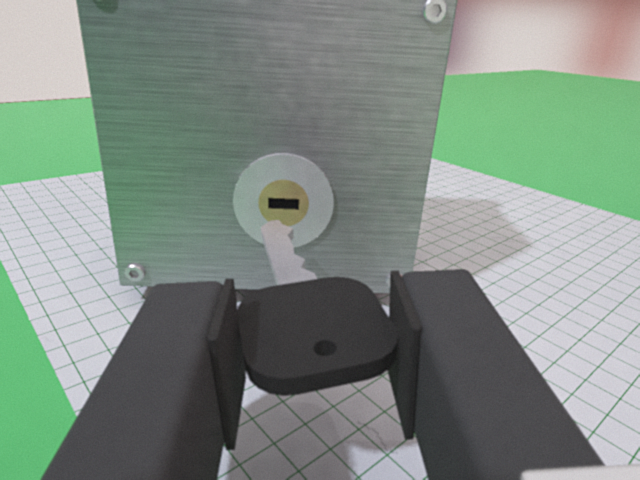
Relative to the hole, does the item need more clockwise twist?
Yes.
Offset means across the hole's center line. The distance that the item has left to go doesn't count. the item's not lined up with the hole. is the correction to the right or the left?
to the right
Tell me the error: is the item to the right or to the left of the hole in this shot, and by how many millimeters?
To the left, 2 millimeters
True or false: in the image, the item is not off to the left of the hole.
False
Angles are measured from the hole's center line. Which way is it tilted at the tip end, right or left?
left
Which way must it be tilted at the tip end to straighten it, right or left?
right
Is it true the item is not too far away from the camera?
No
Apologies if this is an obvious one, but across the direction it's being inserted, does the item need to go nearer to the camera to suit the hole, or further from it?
nearer
